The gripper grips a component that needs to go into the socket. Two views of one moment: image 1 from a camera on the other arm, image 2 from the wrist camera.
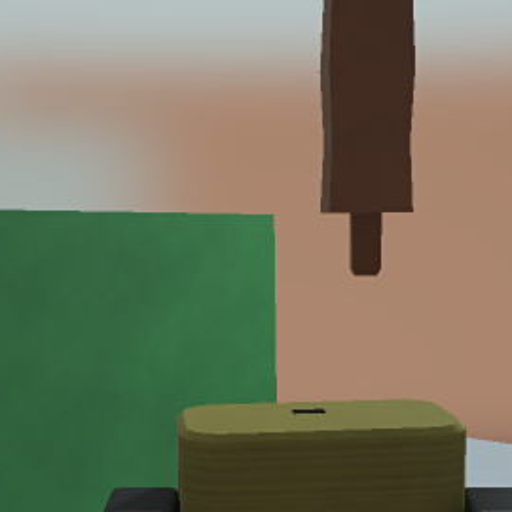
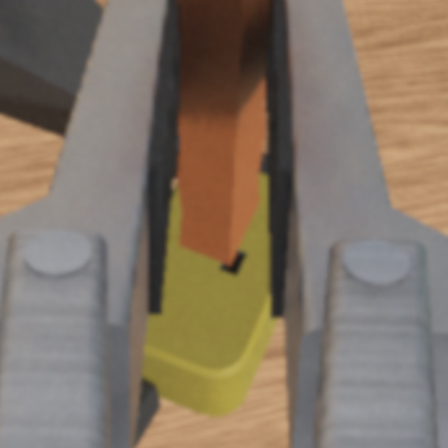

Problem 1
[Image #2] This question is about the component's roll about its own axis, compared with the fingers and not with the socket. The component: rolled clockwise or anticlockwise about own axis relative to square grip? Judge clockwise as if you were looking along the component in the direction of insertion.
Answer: Clockwise
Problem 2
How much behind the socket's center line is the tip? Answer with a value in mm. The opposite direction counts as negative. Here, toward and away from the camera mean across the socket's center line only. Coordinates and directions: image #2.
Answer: -6.8
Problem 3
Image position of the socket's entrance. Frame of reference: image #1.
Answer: [308, 411]
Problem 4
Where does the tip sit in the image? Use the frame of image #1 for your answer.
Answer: [365, 275]
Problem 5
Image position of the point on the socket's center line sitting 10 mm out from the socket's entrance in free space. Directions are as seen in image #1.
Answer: [308, 331]
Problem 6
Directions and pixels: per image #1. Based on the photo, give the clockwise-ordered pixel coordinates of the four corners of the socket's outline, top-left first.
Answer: [292, 409], [322, 409], [325, 412], [294, 413]
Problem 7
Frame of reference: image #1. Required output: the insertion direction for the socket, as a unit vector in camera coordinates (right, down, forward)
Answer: [0.01, 0.97, 0.23]
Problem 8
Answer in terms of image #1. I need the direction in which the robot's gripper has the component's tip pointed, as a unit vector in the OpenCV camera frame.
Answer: [0.01, 0.97, 0.23]
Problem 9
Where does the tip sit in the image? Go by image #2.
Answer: [218, 250]
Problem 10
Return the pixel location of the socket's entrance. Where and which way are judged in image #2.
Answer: [233, 261]
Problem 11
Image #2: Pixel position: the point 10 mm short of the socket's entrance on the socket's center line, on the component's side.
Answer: [234, 229]
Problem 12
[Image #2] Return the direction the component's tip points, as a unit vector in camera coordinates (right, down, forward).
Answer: [-0.04, 0.62, 0.78]
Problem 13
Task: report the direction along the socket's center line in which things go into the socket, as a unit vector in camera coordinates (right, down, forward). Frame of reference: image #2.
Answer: [-0.04, 0.62, 0.78]
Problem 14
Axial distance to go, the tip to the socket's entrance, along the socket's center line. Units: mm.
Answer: 16.6 mm
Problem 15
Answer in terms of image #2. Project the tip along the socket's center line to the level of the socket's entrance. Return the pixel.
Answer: [216, 303]
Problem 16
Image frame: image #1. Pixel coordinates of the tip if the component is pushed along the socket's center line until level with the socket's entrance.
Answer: [364, 409]
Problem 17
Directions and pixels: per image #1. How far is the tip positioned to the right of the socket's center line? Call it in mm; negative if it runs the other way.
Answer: +7.0
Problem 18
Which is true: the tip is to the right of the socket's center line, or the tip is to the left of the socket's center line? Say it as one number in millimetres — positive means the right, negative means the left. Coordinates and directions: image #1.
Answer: +7.0
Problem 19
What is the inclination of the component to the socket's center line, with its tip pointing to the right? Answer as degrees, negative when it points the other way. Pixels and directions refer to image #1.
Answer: 0
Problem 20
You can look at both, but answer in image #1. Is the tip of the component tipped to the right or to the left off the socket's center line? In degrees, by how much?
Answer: 0°
